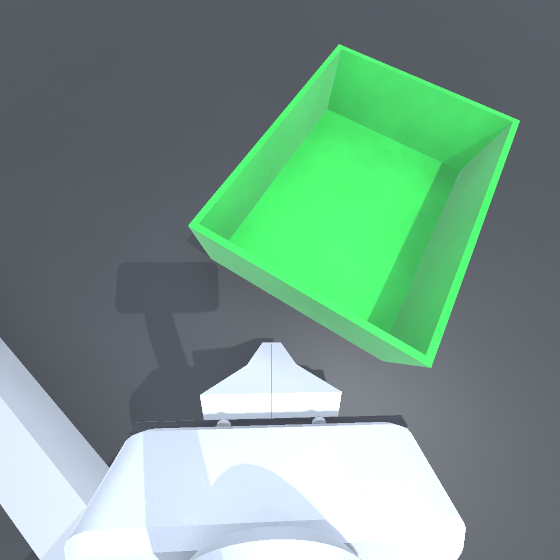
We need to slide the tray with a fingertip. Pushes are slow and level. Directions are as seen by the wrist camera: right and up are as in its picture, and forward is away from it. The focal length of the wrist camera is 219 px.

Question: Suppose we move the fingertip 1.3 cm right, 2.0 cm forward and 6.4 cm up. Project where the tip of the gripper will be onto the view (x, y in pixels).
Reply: (291, 248)

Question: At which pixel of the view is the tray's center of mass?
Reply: (355, 199)

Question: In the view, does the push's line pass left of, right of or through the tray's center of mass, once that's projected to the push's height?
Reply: Left of it

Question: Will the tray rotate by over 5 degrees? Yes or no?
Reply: Yes

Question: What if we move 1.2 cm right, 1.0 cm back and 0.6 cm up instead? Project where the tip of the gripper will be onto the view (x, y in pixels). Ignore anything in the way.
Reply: (291, 341)

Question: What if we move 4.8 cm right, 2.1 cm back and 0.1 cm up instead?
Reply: (361, 358)
